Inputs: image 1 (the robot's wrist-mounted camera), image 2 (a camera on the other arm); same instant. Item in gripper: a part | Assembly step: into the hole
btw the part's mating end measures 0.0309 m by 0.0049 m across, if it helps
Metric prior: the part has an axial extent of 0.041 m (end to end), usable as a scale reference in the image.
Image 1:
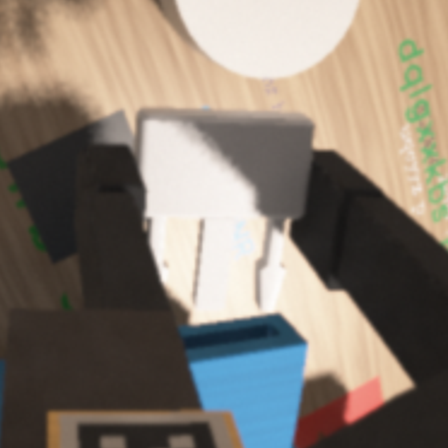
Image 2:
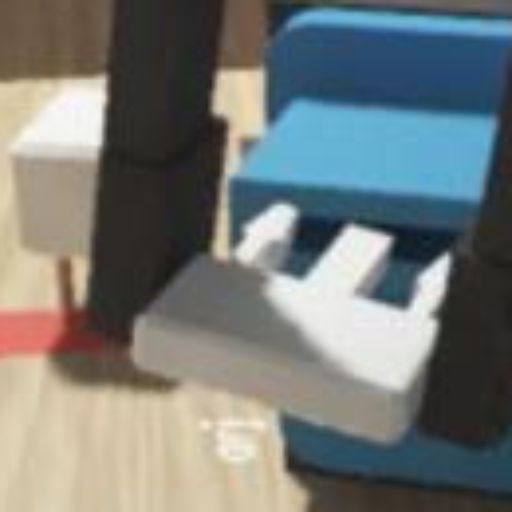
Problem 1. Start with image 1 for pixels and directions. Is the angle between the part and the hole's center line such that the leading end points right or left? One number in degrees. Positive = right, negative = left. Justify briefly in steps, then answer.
Leading end at (207, 305)
30 mm back along its center line: (222, 168)
If it were straight, that would be at (215, 168)
The difference has a component of 6.6 px right
At about 5.09 px/mm, that's 6.6 / 5.09 = 1.3 mm
Its back end leans asin(1.3 / 30) = 2° that way, so its leading end points left
Answer: -2
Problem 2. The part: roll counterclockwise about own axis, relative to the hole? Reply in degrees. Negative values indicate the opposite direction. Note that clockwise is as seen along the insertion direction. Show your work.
Across its leading end, its midline runs from (142, 305) to (270, 305)
Matched to the hole, that would run from (144, 311) to (266, 300)
So it's rolled about 10° clockwise
Answer: -10
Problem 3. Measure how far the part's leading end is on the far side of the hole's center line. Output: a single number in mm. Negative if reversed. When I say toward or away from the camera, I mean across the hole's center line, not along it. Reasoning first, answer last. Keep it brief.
Image 1: leading end at (207, 305), hole at (212, 339)
Image 2: leading end at (369, 246), hole at (365, 240)
Let g be the gap along the axis, d the offset away from image 1's camera, and s the offset to the right in image 1
s ≈ -1.7 mm
In image 1 it looks 6.8 mm out along the axis: 0.86 g + 0.5 d = 6.8
In image 2 it looks 0.5 mm out along the axis: 0.48 g + 0.87 d + 0.12 s = 0.5
Solving: g = 10.9 mm, d = -5.2 mm
Answer: -5.2
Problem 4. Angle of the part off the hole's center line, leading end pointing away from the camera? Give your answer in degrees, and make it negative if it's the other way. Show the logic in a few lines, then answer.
Leading end at (207, 305)
30 mm back along its center line: (222, 168)
If it were straight, that would be at (215, 168)
The difference has a component of 0.8 px farther from the camera
At about 1.58 px/mm, that's 0.8 / 1.58 = 0.5 mm
Its back end leans asin(0.5 / 30) = 1° that way, so its leading end points closer to the camera
Answer: -1
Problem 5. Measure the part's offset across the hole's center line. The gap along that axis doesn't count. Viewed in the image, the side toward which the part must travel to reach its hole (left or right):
Right
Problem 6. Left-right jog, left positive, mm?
-1.7 mm
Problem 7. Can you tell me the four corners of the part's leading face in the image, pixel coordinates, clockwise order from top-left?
(140, 300), (267, 300), (273, 310), (143, 311)
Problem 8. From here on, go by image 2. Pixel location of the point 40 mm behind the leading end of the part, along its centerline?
(267, 378)
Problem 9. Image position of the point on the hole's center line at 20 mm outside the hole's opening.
(326, 299)
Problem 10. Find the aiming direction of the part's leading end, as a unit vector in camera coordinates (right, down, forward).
[0.31, -0.44, 0.84]
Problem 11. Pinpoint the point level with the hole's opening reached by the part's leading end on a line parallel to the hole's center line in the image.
(389, 215)
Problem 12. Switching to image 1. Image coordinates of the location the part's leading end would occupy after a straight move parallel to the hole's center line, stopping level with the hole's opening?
(203, 350)
